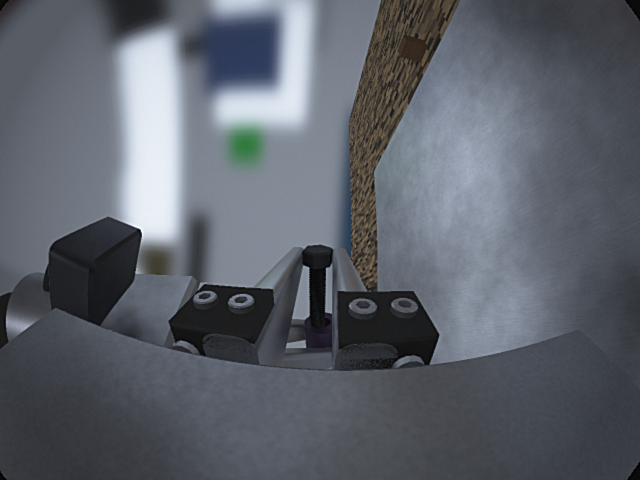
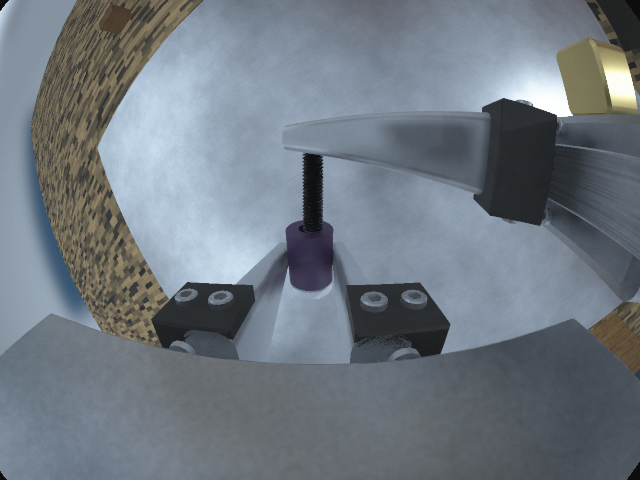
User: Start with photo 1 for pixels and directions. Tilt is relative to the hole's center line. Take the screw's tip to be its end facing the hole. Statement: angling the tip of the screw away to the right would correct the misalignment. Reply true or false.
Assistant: true
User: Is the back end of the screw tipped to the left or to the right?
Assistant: right
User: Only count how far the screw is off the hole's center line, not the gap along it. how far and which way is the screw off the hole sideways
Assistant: 3 mm left
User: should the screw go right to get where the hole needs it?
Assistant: yes
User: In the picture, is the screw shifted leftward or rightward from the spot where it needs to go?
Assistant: It's shifted leftward.
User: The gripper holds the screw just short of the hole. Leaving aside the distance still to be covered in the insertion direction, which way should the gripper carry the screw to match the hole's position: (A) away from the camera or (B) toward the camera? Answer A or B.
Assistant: A
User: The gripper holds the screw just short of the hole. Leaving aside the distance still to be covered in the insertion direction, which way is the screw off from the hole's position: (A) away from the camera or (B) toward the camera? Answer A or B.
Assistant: B
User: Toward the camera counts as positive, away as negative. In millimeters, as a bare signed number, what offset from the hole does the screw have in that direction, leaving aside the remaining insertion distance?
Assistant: 2
